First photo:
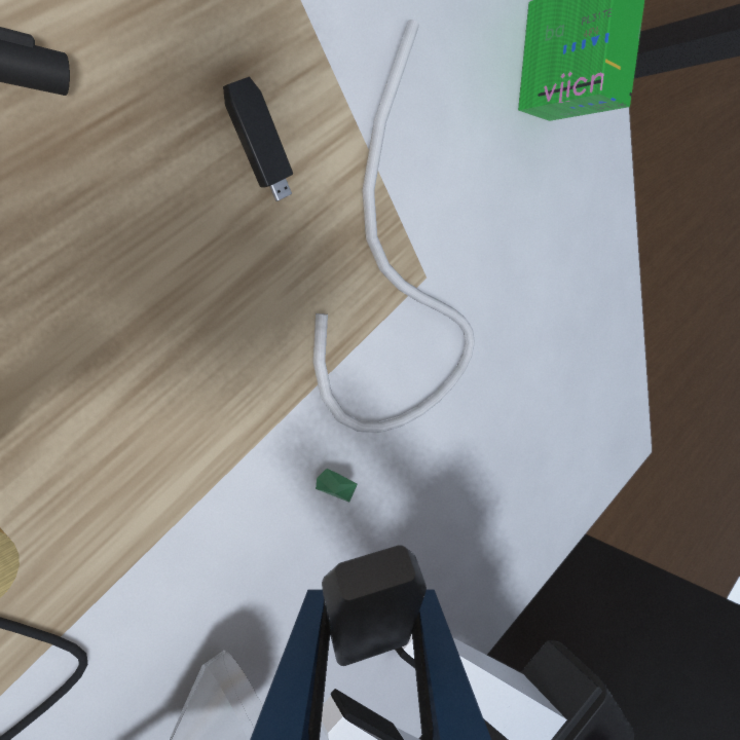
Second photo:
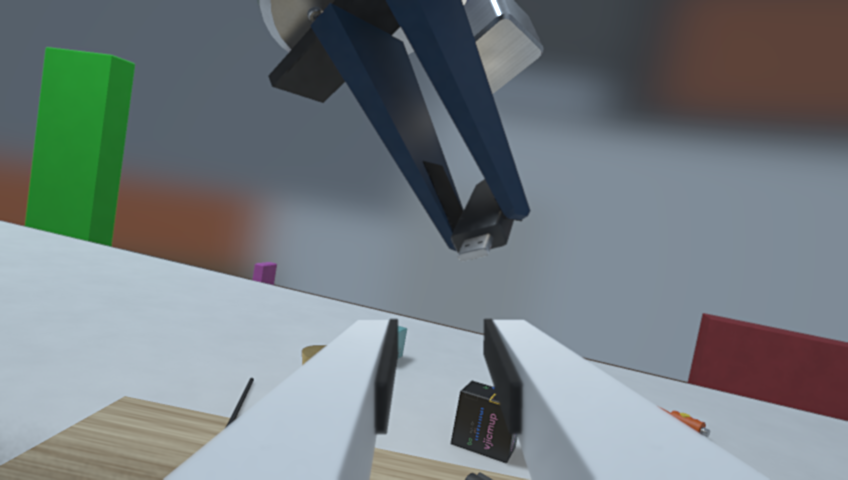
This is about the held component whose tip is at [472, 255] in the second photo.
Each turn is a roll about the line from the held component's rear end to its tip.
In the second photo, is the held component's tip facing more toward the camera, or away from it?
Toward

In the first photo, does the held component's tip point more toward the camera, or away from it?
Away

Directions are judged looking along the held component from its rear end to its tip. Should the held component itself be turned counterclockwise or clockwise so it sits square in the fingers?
Clockwise
